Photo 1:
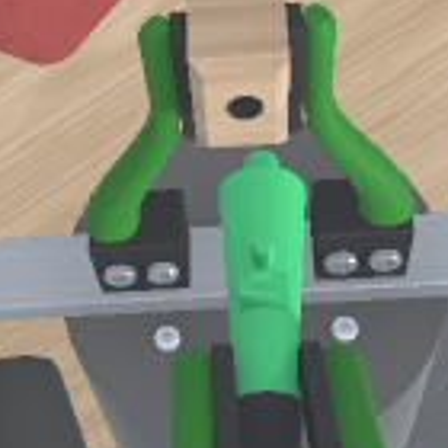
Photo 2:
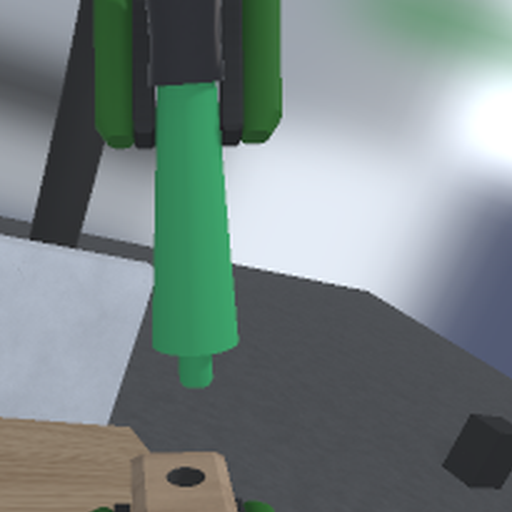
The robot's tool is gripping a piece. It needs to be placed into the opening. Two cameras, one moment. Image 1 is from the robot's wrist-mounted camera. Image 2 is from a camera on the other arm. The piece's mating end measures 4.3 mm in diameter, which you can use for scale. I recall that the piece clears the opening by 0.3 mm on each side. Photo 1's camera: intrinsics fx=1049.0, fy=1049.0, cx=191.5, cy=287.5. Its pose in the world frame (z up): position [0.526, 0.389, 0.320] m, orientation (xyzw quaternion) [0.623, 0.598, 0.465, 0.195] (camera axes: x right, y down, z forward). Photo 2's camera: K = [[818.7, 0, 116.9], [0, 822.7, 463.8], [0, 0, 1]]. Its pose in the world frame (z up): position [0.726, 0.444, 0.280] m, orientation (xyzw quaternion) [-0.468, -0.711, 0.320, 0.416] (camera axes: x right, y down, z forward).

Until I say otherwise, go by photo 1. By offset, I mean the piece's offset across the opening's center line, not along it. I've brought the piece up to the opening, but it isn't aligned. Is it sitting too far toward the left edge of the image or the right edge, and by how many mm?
The right edge, 1.7 mm

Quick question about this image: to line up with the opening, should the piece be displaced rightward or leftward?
It should be displaced leftward.

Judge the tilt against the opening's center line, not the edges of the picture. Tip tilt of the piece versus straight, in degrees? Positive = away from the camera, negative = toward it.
+3°

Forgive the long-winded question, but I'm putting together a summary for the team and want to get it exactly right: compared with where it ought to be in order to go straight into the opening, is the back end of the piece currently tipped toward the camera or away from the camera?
Toward

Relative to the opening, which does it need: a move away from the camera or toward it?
away

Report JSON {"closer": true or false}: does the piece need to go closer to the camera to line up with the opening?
{"closer": false}

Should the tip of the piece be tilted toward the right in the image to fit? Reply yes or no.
no

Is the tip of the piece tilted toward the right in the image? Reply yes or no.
yes

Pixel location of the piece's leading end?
(261, 158)

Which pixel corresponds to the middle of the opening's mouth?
(244, 108)

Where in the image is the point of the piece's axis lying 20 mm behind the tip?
(264, 290)

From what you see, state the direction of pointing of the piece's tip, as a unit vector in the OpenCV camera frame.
[0.02, -0.85, 0.53]

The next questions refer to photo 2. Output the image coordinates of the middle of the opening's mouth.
(185, 476)

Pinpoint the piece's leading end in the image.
(196, 383)

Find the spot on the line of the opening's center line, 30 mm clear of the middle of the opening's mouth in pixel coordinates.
(186, 249)

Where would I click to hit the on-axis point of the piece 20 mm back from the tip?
(191, 224)

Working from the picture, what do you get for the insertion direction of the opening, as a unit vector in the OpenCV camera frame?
[0.04, 0.87, 0.49]

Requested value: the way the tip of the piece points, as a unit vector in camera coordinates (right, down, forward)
[0.07, 0.90, 0.44]

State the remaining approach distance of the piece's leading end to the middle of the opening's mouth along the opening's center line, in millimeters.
11.6 mm

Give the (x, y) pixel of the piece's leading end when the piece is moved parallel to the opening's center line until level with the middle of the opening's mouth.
(195, 461)

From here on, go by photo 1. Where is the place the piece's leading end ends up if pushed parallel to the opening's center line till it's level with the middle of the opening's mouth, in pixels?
(256, 88)
